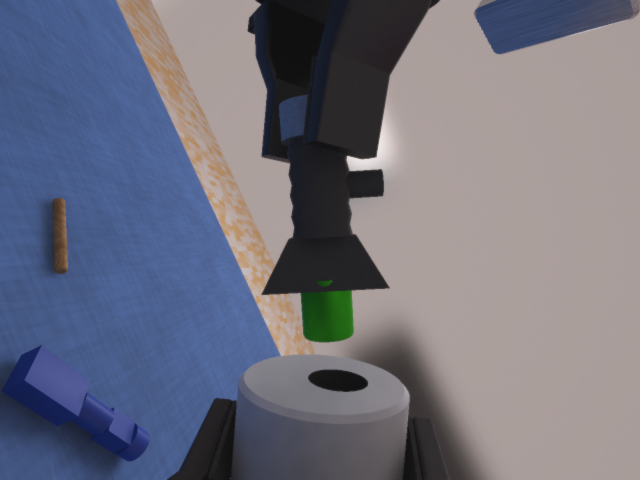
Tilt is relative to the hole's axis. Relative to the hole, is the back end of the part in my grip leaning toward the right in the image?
No

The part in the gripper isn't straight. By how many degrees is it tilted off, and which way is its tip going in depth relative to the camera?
3°, tip away from the camera

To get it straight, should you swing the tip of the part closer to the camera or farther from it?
closer

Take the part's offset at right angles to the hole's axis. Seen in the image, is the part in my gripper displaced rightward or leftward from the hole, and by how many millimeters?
Leftward, 4 mm

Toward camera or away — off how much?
4 mm away from the camera.

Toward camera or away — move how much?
4 mm toward the camera.

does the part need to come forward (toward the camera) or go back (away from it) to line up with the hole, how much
forward, 4 mm
